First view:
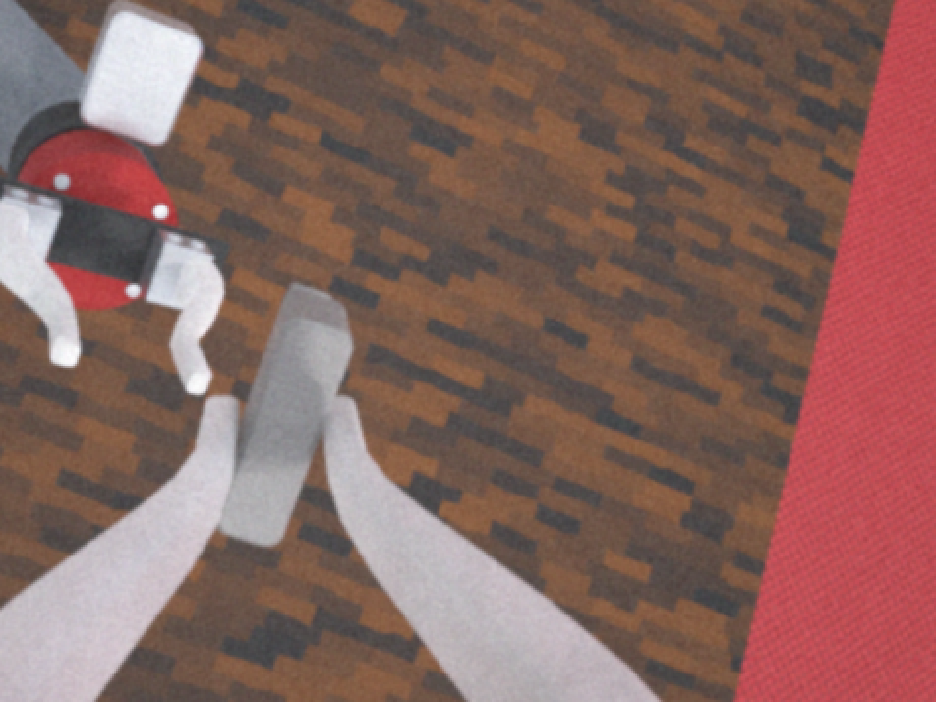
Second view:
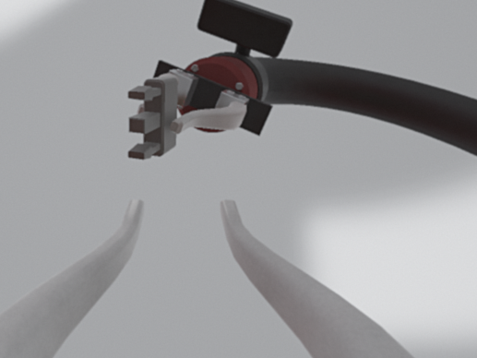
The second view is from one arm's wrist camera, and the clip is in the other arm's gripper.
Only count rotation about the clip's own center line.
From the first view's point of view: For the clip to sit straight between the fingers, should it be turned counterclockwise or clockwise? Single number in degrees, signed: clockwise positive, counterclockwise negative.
-19
